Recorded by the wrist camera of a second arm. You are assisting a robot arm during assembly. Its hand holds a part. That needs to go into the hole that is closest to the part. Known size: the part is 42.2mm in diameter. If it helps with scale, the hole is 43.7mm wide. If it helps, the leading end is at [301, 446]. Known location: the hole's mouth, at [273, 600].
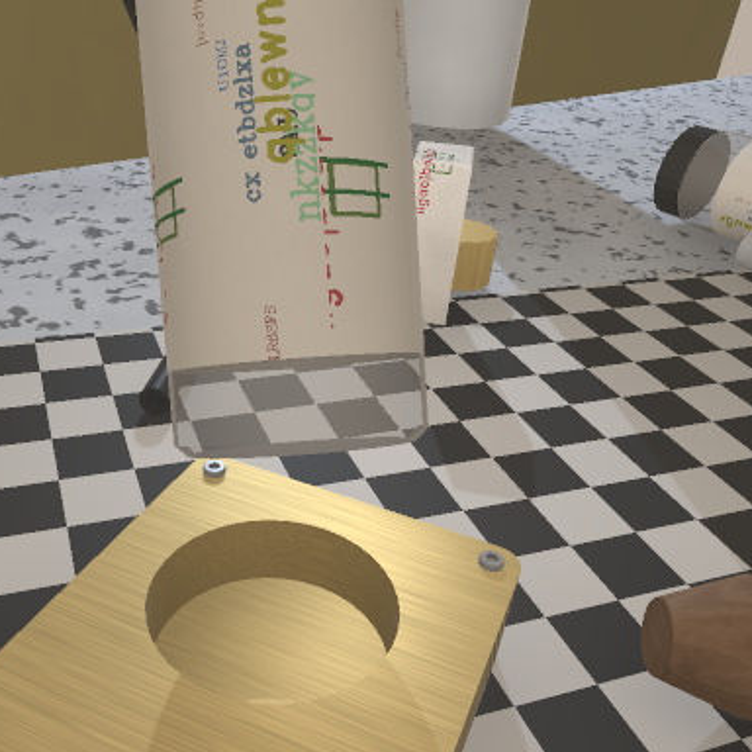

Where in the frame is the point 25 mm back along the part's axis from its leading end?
[290, 295]
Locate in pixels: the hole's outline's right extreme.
[399, 607]
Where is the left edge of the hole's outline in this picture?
[147, 593]
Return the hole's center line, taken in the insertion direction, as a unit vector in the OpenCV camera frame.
[-0.05, 0.81, 0.59]
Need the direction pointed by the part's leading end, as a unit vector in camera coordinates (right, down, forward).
[0.07, 0.99, 0.09]
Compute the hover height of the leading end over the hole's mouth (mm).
24.3
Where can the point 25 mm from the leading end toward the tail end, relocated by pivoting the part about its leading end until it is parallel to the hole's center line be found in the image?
[311, 308]
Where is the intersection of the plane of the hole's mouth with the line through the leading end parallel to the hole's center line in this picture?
[294, 555]
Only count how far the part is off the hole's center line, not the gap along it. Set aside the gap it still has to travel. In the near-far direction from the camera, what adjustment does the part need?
Move it nearer the camera.
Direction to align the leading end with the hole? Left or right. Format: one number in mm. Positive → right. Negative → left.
-3.3
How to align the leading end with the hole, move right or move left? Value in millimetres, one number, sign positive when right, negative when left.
-3.3
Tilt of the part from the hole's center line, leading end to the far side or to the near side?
near side
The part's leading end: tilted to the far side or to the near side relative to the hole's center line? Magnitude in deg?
31 degrees to the near side
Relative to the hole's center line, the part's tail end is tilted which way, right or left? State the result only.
left
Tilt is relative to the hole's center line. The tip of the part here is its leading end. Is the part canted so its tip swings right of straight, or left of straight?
Right
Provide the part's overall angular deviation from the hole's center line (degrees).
32
